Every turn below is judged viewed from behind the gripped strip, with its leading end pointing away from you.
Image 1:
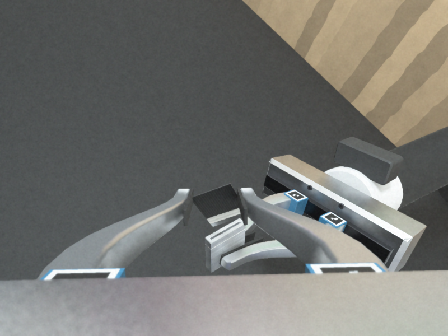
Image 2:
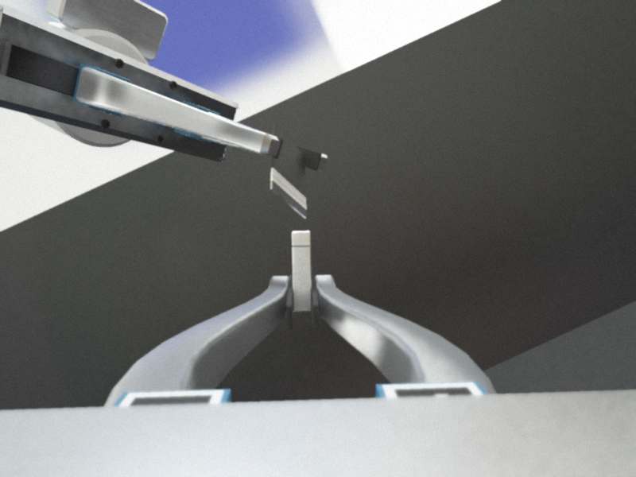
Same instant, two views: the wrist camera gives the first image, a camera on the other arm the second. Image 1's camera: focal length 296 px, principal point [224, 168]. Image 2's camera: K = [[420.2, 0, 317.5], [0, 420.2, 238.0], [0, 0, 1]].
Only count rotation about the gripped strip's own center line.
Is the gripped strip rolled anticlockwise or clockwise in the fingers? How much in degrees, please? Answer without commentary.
anticlockwise, 7.1°
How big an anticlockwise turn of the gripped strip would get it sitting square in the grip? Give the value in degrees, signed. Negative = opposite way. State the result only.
-7.1
